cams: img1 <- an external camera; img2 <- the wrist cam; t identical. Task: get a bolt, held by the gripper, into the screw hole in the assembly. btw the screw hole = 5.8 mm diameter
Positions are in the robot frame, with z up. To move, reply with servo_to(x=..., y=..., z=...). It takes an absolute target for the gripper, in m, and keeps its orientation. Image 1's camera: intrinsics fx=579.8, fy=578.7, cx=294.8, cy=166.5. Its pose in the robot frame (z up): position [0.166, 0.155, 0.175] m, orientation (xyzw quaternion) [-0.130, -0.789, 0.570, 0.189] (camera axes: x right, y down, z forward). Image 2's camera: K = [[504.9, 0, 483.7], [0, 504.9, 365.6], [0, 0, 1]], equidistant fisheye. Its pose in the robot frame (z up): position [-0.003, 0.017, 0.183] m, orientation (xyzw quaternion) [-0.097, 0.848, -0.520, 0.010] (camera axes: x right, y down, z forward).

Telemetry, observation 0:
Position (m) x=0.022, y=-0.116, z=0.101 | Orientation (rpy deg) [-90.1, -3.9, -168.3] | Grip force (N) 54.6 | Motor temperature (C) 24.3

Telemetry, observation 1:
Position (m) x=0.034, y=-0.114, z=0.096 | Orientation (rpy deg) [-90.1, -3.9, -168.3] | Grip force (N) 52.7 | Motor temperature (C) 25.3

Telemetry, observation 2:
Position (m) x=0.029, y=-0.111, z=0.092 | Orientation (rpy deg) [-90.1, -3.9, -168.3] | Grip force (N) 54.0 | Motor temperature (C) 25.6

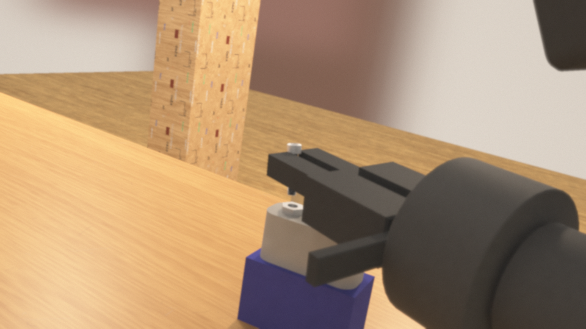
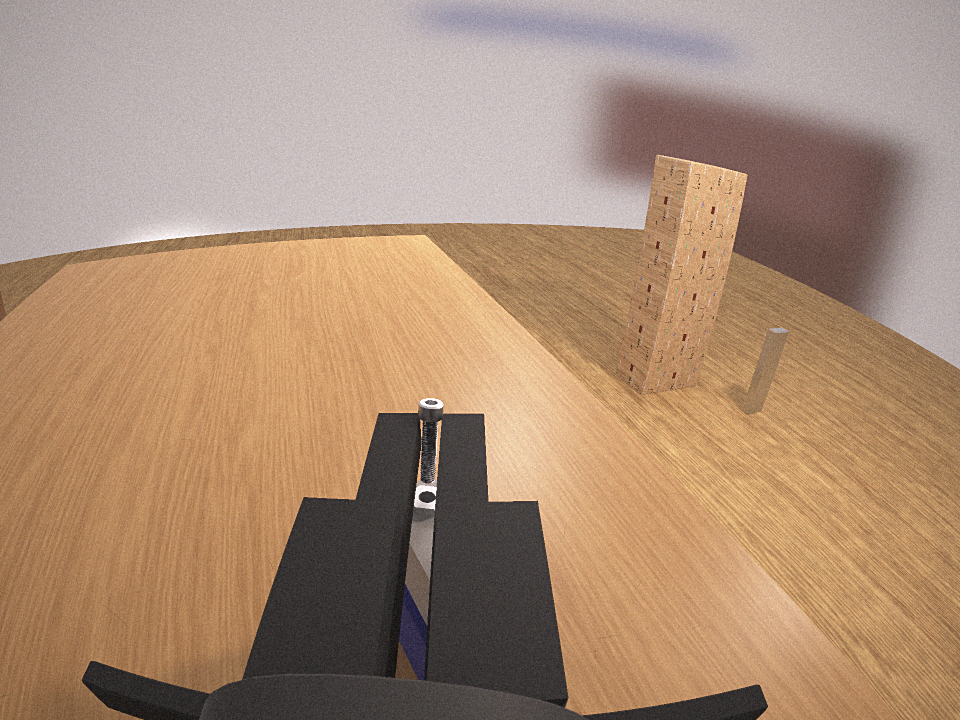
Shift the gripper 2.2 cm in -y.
servo_to(x=0.029, y=-0.133, z=0.092)
